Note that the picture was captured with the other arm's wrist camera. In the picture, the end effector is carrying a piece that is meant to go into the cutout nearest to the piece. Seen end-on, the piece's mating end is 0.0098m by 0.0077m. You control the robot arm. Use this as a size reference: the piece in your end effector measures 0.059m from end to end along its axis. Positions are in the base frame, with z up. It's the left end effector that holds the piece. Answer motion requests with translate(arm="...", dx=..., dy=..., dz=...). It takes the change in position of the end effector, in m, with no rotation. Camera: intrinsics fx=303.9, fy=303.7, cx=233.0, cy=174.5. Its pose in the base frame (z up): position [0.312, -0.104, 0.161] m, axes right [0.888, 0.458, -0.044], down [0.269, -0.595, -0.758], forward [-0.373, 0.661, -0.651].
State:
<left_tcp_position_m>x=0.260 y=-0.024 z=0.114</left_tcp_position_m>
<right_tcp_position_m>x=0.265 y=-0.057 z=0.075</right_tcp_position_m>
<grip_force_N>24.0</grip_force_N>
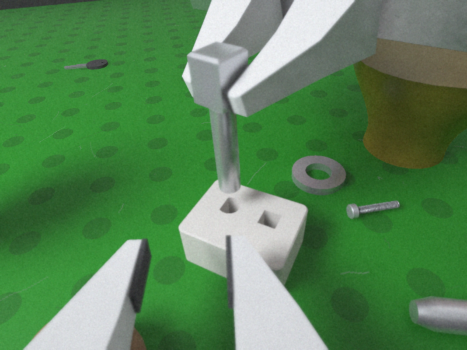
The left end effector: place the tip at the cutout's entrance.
translate(arm="left", dx=0.000, dy=-0.001, dz=-0.011)
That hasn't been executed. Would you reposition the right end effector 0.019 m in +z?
translate(arm="right", dx=0.000, dy=0.000, dz=0.019)
